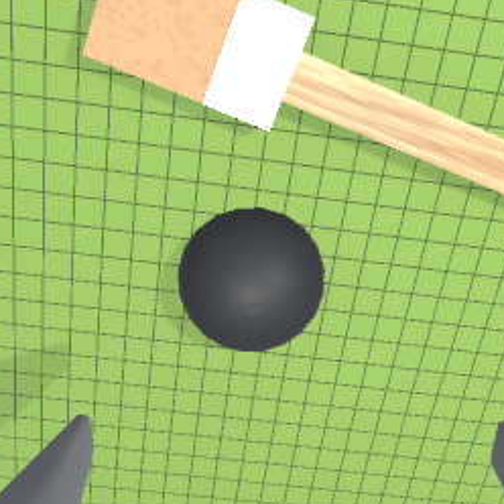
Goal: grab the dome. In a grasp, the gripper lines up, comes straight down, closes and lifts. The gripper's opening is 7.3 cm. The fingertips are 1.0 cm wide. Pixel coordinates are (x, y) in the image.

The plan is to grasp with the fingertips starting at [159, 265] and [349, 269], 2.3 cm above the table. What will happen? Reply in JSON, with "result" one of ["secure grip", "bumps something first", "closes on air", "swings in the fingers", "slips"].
{"result": "slips"}
